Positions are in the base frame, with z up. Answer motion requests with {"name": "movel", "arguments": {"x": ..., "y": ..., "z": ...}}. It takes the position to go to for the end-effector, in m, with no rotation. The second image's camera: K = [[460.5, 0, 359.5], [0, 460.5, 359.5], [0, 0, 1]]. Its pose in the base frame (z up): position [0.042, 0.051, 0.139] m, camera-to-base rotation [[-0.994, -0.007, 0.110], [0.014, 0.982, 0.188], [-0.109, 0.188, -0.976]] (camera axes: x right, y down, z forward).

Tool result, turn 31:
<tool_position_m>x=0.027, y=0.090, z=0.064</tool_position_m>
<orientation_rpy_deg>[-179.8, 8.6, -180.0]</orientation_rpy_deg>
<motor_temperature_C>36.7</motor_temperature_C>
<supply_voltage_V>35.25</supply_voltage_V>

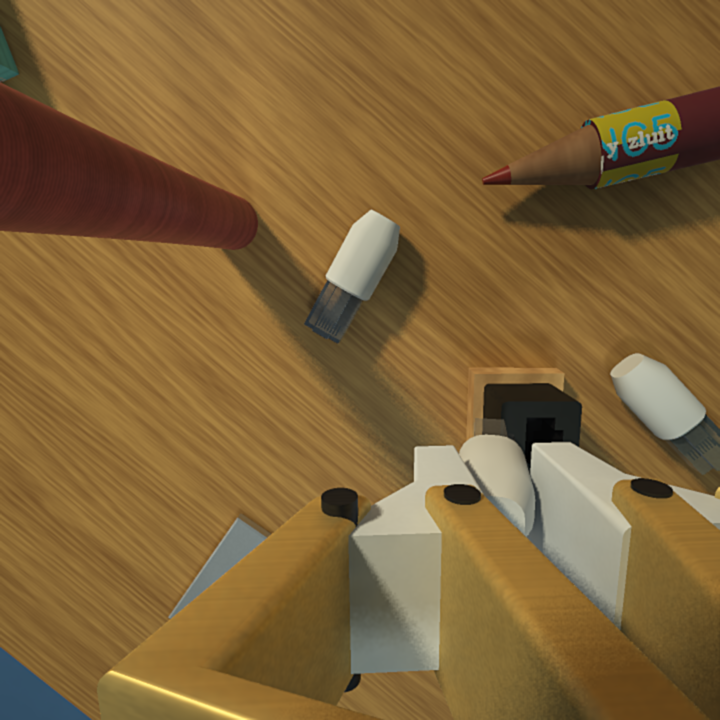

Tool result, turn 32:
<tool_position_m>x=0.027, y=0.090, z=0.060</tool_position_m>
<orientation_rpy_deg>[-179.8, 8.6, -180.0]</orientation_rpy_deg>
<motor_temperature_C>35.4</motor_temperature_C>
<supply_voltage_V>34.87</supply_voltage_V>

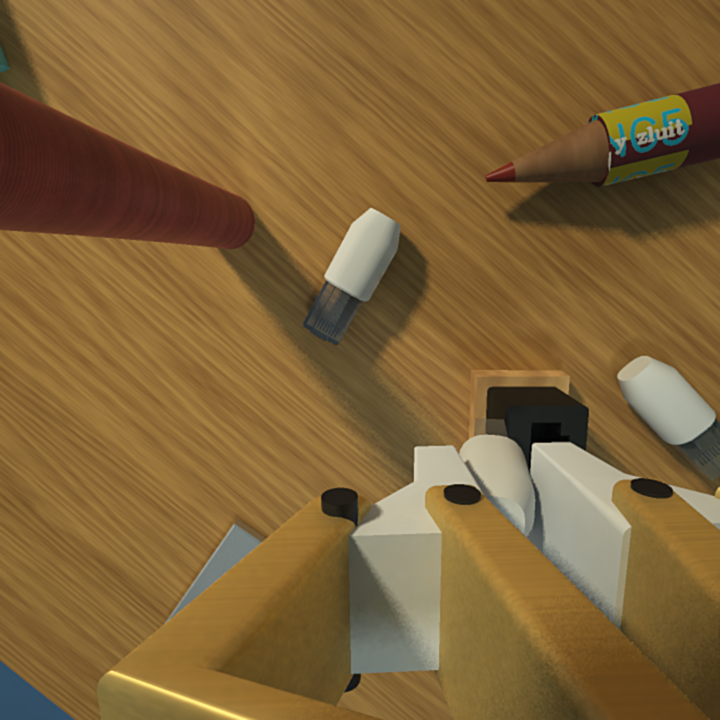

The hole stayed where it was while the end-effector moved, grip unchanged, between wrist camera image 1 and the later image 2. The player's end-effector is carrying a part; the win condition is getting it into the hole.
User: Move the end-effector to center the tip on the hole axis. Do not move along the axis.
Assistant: {"name": "movel", "arguments": {"x": 0.012, "y": 0.093, "z": 0.059}}
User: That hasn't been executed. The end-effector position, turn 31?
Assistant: x=0.027, y=0.090, z=0.064
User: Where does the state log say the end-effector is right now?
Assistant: x=0.027, y=0.090, z=0.060
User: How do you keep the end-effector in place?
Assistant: {"name": "movel", "arguments": {"x": 0.027, "y": 0.090, "z": 0.060}}
